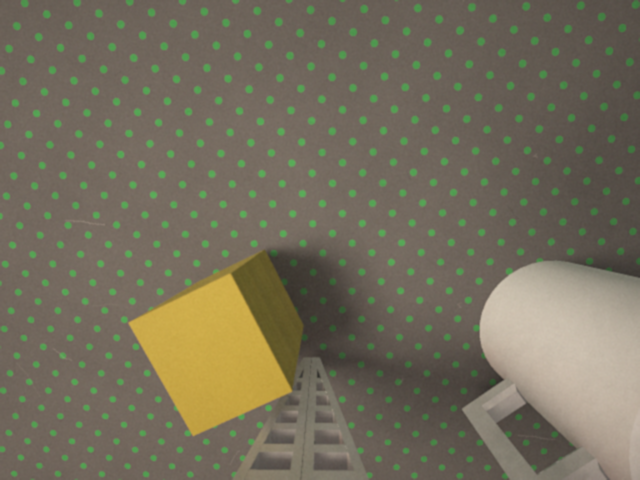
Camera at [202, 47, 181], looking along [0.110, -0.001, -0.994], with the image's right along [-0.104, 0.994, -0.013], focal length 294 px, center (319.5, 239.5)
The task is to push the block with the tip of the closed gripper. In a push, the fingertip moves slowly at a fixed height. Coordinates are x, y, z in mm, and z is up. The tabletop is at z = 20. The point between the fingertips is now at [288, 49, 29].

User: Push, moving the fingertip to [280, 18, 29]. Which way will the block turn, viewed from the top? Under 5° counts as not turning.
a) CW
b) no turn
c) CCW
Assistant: a

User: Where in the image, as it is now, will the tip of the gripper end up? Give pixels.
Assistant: [255, 345]
